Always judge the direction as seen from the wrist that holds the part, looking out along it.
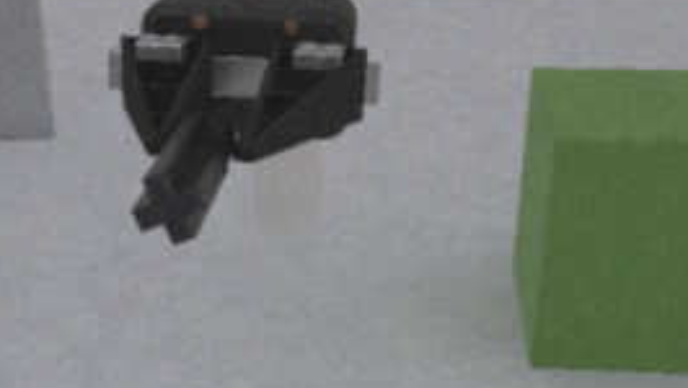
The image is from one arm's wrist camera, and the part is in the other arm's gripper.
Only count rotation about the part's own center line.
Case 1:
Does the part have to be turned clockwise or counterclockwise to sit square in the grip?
Counterclockwise
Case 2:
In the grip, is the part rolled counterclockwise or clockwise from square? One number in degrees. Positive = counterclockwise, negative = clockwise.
-25
